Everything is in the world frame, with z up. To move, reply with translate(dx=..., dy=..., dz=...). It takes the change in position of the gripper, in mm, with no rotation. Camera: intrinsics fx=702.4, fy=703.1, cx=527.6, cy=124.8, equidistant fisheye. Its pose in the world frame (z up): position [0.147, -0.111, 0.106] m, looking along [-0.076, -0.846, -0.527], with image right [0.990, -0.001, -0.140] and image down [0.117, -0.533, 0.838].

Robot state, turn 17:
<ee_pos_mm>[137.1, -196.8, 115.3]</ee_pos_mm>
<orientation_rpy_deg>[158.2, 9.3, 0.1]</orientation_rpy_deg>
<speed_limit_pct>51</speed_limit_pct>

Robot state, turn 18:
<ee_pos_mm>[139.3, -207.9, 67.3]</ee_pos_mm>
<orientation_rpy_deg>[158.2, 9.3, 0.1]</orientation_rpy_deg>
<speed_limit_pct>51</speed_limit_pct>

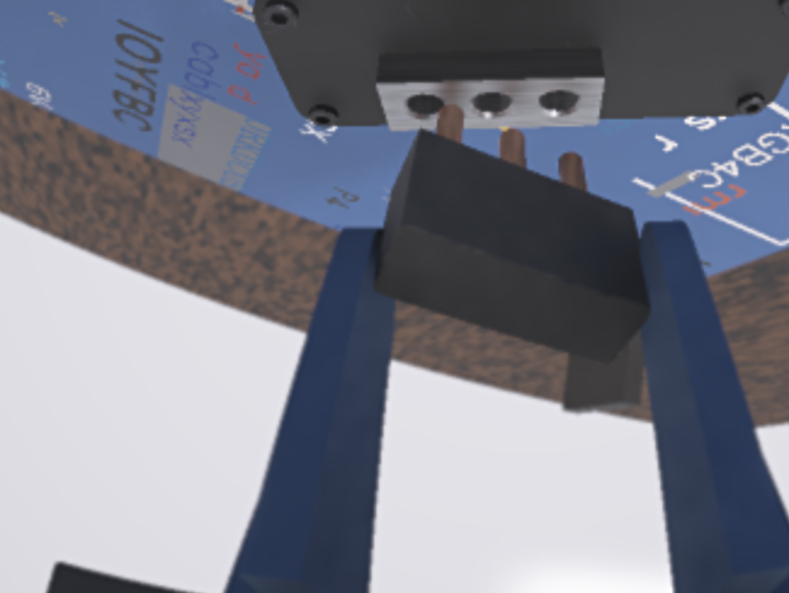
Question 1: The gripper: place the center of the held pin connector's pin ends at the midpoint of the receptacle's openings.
translate(dx=-4.1, dy=5.2, dz=-3.4)
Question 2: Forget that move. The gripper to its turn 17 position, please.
translate(dx=-2.2, dy=11.1, dz=48.0)
